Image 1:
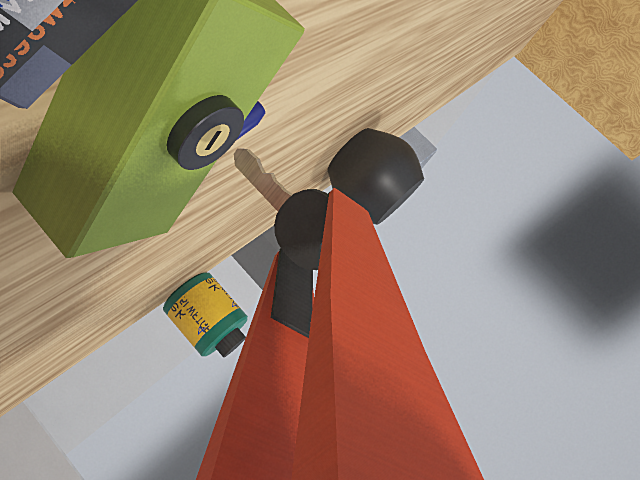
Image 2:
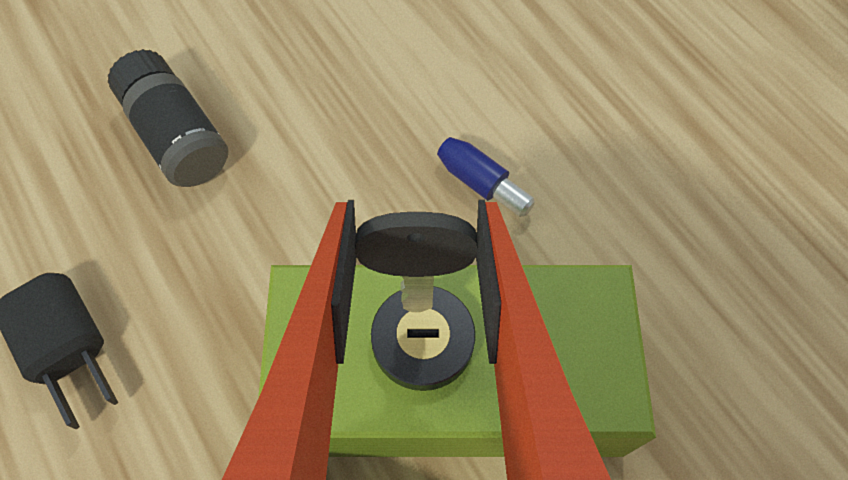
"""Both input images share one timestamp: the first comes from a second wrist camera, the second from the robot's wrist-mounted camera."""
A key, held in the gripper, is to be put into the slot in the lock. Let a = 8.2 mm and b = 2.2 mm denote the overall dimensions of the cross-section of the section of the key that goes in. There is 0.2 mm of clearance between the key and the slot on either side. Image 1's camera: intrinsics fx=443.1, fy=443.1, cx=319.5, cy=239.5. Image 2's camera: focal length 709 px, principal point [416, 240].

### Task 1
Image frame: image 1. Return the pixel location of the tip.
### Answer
[237, 150]

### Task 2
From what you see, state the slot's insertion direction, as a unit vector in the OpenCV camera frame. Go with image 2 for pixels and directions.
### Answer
[0.00, 0.43, 0.90]

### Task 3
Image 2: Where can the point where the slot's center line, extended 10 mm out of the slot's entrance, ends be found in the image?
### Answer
[423, 320]

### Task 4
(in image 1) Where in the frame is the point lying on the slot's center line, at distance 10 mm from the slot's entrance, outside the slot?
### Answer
[231, 160]

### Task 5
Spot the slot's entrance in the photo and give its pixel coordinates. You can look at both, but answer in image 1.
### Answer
[213, 140]

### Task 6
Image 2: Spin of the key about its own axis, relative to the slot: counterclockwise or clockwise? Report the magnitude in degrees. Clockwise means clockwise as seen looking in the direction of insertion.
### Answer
0°

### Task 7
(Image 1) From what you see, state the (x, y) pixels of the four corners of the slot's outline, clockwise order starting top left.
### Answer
[216, 130], [221, 130], [209, 149], [204, 150]

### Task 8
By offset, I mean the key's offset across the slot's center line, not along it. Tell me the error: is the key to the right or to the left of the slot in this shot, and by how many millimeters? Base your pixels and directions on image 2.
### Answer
To the left, 1.9 millimeters

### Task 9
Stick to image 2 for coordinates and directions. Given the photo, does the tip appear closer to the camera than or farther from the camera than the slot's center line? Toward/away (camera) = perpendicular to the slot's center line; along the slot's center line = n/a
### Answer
farther

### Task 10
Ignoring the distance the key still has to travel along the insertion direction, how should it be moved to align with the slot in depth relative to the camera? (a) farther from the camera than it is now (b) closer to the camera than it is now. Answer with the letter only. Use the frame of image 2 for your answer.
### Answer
b

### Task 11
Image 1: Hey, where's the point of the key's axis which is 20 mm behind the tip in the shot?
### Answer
[275, 191]

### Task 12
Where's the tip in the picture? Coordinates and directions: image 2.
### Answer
[416, 308]

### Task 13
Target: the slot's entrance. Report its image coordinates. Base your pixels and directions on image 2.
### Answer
[423, 333]

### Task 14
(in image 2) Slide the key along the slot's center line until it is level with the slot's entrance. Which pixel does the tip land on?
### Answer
[416, 317]

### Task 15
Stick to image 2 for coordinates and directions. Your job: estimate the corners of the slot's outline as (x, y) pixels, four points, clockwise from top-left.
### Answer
[407, 328], [439, 328], [439, 338], [407, 338]

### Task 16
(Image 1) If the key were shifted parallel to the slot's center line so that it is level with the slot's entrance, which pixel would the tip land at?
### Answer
[223, 136]

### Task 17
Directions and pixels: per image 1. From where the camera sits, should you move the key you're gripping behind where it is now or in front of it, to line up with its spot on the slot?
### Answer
In front

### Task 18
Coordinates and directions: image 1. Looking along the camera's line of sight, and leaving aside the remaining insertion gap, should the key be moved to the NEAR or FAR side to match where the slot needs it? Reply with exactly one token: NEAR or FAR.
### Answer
NEAR
